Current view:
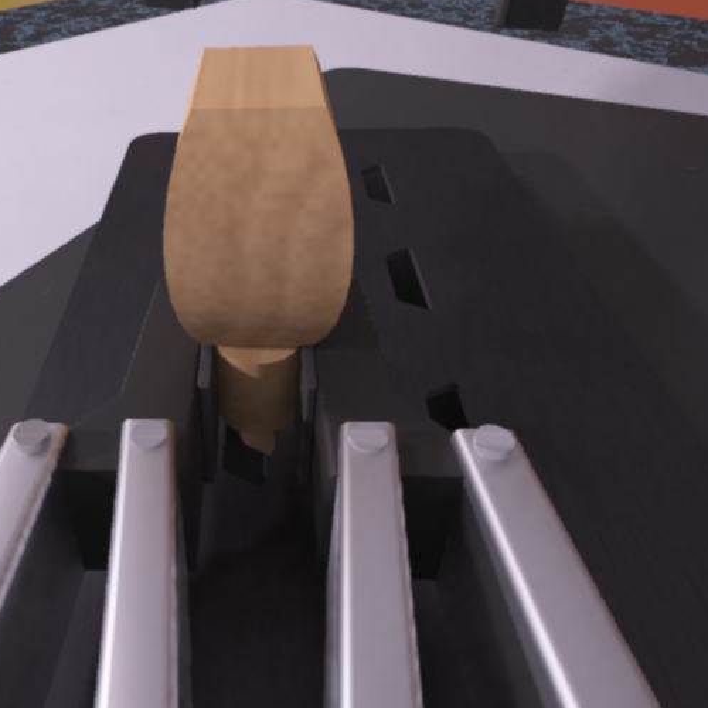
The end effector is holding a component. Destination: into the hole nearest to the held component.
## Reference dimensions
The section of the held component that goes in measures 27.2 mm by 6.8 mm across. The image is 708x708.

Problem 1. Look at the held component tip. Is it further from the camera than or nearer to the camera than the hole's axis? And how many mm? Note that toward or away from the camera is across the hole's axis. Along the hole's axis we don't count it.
0.1 mm nearer
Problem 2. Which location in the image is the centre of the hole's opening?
(244, 428)
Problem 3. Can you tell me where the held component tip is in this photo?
(257, 413)
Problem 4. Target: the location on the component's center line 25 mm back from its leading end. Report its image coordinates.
(257, 309)
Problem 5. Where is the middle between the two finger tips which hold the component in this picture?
(257, 329)
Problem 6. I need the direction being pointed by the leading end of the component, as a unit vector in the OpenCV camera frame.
[0.04, 0.80, 0.59]
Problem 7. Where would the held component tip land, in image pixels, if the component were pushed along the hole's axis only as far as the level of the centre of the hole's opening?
(257, 429)
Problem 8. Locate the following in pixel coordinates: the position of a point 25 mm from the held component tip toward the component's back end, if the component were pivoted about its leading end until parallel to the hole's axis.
(257, 309)
